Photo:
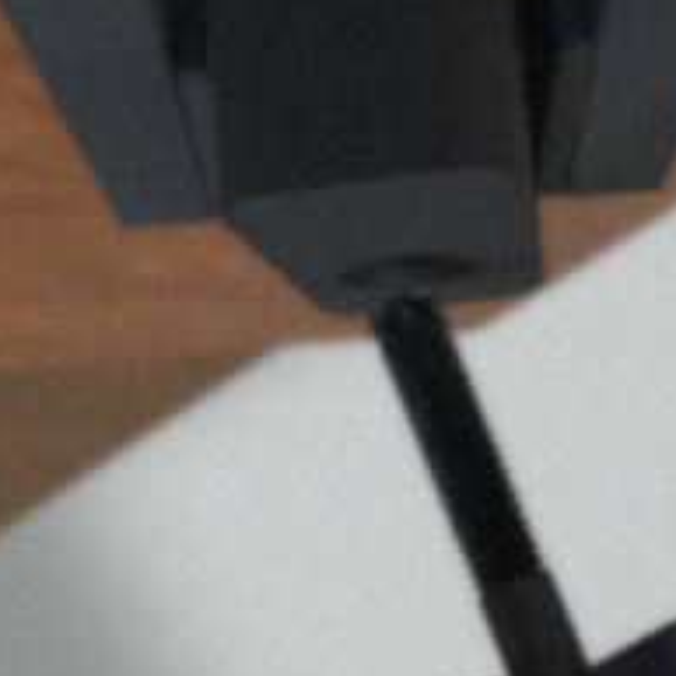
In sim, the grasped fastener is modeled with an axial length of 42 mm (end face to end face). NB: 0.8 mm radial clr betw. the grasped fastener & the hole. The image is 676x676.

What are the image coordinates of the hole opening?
(405, 272)
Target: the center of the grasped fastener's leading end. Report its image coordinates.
(401, 306)
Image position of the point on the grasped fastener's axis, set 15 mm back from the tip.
(474, 488)
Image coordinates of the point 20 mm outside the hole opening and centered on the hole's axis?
(430, 540)
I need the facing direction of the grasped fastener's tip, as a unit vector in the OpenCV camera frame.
[-0.32, -0.90, 0.28]
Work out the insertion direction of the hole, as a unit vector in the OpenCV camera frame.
[-0.08, -0.99, 0.12]
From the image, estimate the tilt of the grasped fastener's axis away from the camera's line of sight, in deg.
71
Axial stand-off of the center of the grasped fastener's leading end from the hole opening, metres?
0.0022 m
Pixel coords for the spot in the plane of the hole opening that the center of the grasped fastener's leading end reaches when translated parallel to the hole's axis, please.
(399, 278)
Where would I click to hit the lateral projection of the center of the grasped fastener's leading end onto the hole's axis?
(408, 301)
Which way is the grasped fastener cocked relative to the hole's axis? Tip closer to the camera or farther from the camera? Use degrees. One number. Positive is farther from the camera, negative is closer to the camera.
+9
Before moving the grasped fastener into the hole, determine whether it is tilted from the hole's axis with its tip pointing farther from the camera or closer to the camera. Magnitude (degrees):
9° farther
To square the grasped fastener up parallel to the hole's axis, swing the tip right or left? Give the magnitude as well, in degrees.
16° right
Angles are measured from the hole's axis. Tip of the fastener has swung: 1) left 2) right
1
